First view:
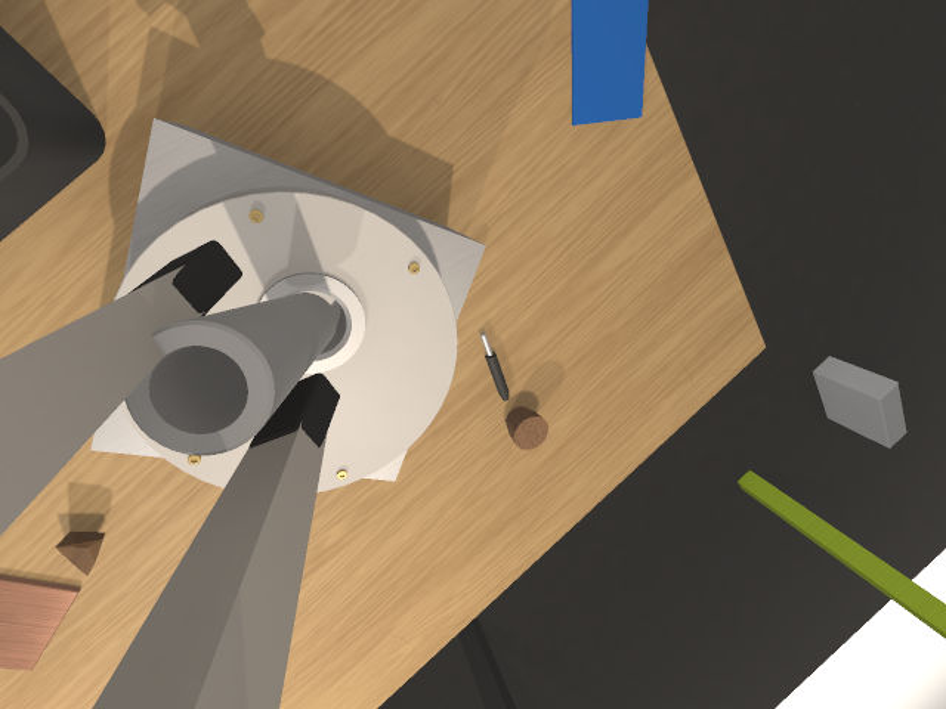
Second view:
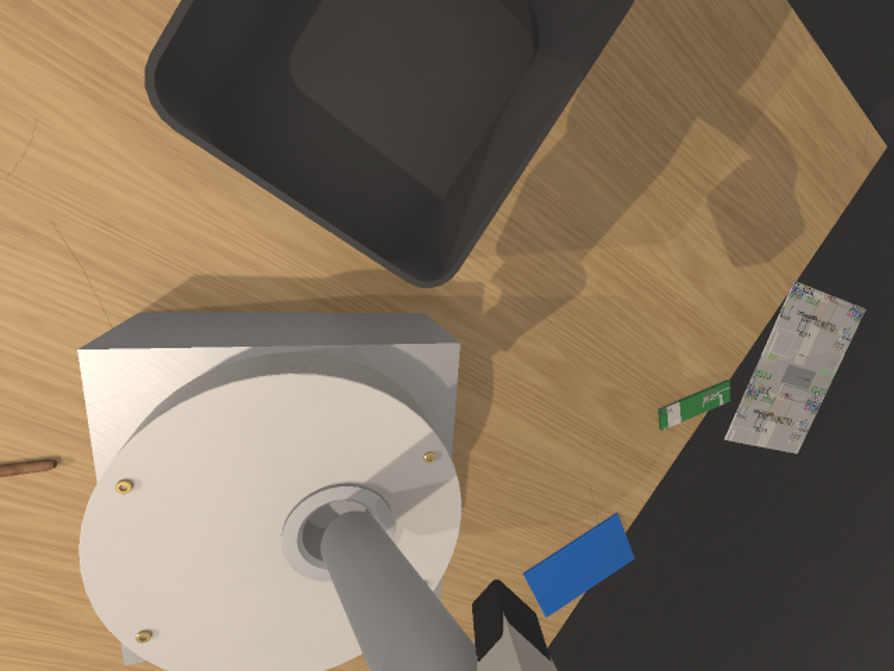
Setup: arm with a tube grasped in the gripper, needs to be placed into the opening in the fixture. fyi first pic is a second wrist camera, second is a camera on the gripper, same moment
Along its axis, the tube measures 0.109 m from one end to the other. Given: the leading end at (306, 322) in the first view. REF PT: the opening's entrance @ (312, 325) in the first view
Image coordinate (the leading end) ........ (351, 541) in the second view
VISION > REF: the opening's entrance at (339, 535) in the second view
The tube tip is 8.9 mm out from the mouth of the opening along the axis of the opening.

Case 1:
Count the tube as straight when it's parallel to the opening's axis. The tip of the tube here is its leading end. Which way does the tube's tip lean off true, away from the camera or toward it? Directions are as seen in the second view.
Away
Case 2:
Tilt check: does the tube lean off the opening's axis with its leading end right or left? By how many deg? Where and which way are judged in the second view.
Left, 10°
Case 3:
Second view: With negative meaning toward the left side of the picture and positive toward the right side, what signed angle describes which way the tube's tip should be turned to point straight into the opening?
+10°
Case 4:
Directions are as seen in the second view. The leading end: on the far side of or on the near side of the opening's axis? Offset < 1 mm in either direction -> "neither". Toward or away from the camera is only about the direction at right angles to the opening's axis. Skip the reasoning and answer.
Near side
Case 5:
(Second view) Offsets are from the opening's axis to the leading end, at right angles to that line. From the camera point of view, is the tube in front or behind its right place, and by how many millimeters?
In front, 3.3 mm
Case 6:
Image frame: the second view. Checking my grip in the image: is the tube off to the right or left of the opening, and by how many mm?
Right, 4.1 mm
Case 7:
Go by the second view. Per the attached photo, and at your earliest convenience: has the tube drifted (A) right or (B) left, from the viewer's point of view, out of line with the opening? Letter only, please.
A
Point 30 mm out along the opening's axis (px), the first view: (317, 353)
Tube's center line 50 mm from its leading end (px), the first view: (278, 339)
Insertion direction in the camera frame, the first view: [-0.36, -0.38, 0.85]
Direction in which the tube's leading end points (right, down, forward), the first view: [-0.18, -0.17, 0.97]
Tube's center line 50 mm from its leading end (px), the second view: (397, 618)
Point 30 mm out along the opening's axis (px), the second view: (345, 596)
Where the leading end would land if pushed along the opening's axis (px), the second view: (349, 525)
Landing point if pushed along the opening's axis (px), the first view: (305, 314)
